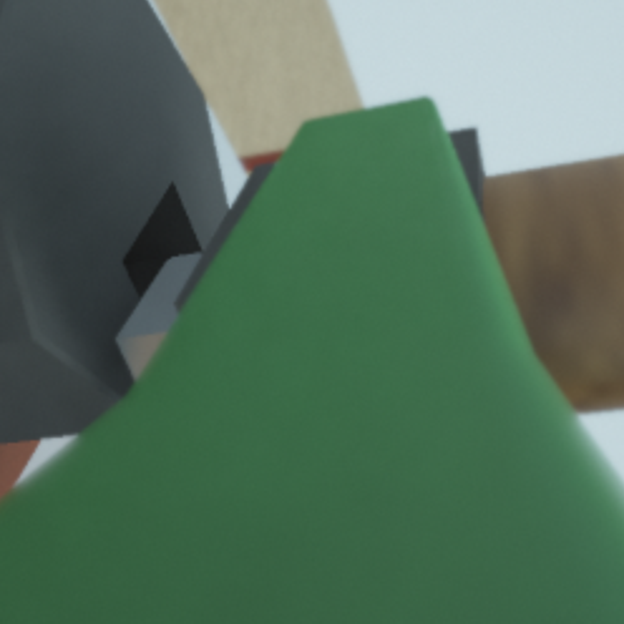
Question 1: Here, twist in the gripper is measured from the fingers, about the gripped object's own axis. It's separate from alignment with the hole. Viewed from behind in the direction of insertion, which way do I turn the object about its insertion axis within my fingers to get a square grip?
Anticlockwise
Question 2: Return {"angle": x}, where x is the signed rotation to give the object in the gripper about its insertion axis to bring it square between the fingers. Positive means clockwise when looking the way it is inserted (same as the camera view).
{"angle": -11}
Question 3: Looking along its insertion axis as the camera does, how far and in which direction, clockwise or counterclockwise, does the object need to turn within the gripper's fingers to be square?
It needs to turn 11° counterclockwise in the fingers.
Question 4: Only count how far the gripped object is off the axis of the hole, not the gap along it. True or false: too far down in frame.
True
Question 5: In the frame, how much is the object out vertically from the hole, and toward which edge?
7.9 mm, toward the bottom edge
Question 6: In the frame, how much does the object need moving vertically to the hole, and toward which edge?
7.9 mm, toward the top edge
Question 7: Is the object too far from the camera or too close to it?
Too close to the camera, by 8.3 mm.
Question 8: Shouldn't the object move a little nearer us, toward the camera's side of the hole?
No
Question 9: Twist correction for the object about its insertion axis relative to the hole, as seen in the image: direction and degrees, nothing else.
counterclockwise 4°
